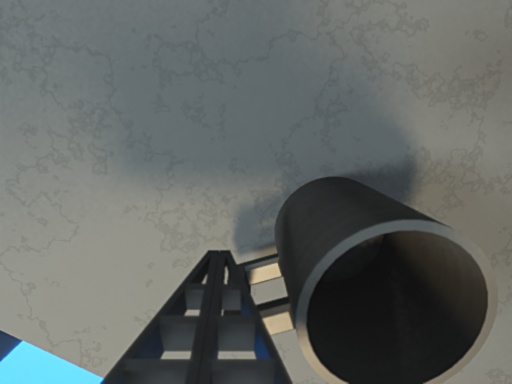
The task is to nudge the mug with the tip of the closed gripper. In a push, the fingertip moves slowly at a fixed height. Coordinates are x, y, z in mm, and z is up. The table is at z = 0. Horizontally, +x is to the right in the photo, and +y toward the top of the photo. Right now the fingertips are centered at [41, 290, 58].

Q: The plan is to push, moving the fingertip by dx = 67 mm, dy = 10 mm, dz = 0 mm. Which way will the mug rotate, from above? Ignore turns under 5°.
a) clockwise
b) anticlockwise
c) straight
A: a

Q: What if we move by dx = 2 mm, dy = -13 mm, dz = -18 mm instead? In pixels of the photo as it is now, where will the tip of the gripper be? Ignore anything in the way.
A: [228, 263]

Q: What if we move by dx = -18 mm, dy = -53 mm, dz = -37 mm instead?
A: [196, 311]
